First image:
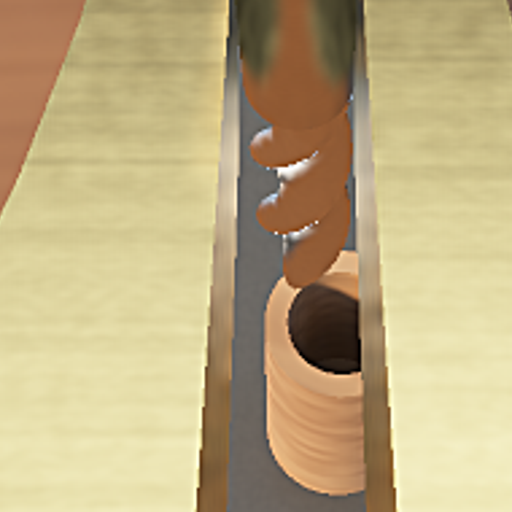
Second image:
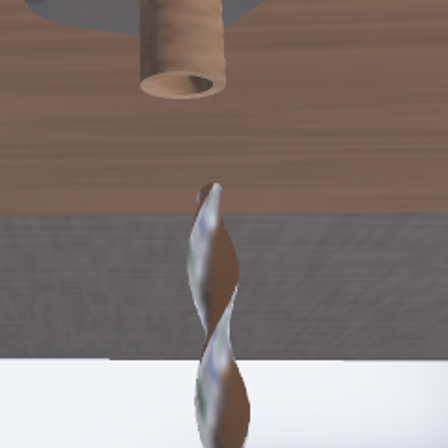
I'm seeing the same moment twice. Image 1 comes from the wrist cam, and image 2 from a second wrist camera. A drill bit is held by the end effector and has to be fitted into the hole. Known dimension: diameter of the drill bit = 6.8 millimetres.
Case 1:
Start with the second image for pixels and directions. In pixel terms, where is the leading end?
(208, 193)
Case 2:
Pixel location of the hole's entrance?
(182, 85)
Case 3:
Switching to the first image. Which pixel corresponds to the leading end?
(304, 245)
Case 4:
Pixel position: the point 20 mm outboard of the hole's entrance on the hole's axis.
(346, 219)
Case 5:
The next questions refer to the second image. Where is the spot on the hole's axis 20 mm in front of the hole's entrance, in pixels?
(187, 230)
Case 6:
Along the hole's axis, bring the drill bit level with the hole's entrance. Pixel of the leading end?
(203, 85)
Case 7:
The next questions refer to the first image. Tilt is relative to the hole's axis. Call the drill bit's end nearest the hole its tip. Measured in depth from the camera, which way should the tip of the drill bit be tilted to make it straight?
Toward the camera
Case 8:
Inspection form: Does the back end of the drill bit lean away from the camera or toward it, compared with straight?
The back end leans 10° toward the camera.
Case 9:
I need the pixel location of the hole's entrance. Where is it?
(341, 322)
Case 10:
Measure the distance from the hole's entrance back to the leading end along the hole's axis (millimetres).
15.1 mm
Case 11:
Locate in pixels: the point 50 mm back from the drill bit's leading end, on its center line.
(297, 35)
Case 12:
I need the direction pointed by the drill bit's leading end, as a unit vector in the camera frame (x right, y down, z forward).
[0.01, 0.40, 0.91]
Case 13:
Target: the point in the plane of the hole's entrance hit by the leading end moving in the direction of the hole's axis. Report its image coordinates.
(303, 322)
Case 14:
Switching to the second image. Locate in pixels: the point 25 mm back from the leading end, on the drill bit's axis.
(221, 389)
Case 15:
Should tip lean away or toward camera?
toward
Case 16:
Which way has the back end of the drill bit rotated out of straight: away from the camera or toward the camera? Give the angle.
Toward the camera, 10°
